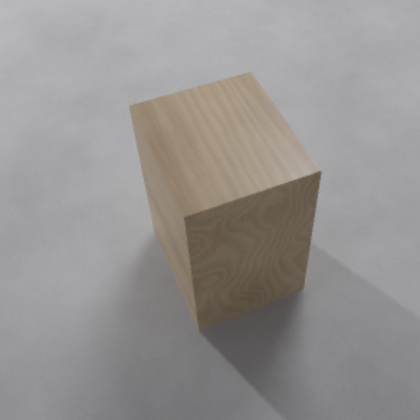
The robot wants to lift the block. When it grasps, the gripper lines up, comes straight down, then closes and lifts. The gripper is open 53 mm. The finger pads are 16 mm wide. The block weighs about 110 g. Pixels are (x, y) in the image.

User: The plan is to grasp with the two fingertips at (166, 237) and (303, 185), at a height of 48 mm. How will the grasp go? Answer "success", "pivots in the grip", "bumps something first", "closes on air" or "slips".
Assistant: success
